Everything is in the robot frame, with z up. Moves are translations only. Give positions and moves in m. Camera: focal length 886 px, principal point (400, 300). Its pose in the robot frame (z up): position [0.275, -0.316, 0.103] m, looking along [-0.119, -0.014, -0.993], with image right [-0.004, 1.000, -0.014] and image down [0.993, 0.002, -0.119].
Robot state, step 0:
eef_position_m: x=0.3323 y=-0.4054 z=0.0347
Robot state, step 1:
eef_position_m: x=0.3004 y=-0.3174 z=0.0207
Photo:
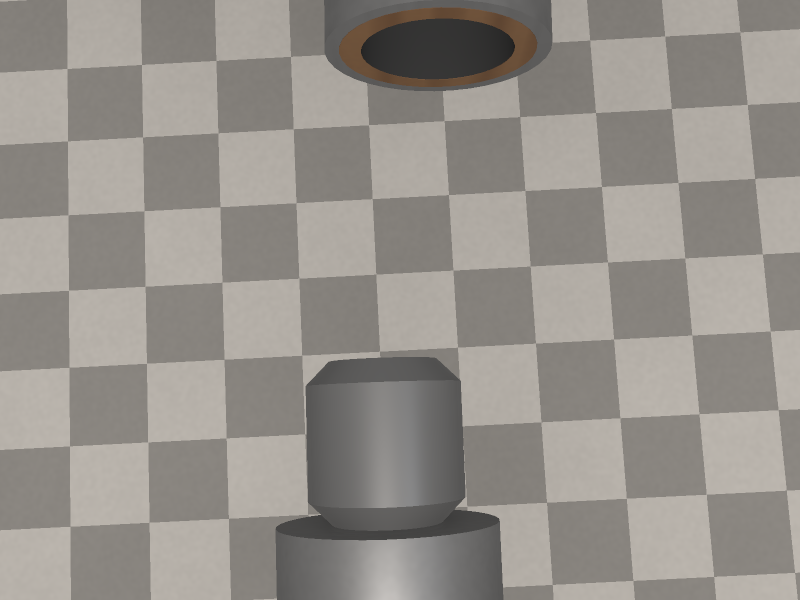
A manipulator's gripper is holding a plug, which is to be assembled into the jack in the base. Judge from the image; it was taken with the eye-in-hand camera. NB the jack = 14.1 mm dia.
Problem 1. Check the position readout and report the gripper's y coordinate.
-0.3174

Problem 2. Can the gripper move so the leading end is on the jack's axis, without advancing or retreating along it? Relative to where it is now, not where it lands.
x=-0.0001 y=0.0053 z=-0.0001

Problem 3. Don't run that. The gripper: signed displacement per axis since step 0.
x=-0.0319 y=0.0880 z=-0.0140
